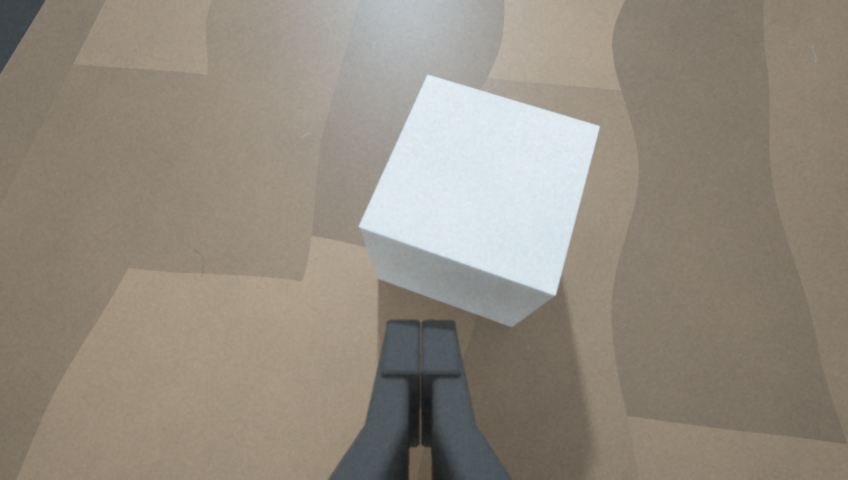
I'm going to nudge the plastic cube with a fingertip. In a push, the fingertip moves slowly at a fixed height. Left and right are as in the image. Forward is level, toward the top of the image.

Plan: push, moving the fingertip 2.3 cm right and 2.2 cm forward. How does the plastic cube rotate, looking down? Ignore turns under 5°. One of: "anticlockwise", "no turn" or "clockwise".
anticlockwise

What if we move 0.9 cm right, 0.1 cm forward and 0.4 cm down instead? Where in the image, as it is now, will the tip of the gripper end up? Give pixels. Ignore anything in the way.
[456, 353]
